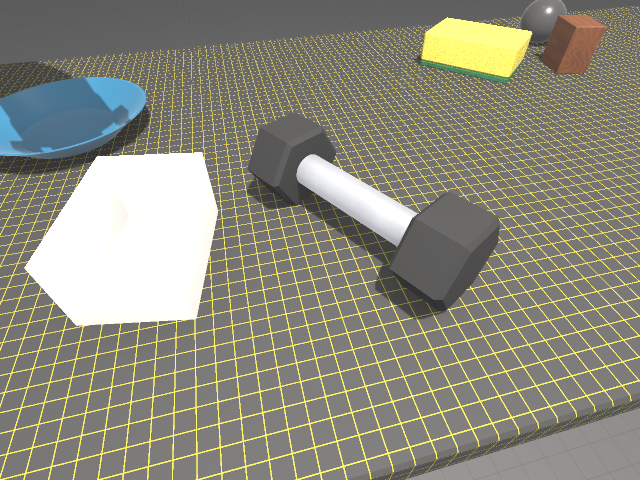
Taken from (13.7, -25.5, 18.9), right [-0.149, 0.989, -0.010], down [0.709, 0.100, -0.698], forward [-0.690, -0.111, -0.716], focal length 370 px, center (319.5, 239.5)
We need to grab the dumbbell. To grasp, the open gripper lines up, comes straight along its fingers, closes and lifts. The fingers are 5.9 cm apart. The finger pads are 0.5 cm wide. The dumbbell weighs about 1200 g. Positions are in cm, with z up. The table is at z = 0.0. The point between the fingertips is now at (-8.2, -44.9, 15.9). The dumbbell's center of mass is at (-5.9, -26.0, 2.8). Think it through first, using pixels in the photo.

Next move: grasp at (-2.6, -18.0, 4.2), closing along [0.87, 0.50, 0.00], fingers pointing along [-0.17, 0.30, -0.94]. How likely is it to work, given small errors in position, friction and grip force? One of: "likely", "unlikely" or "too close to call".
Open fingertips: (464, 199) and (535, 267)
Their height above the table: 4.2 cm
Way in: clear.
The fingers overlap it by 1.6 cm from their tips.
They meet a corner or a slope.
That's too steep for friction to hold.
Answer: unlikely
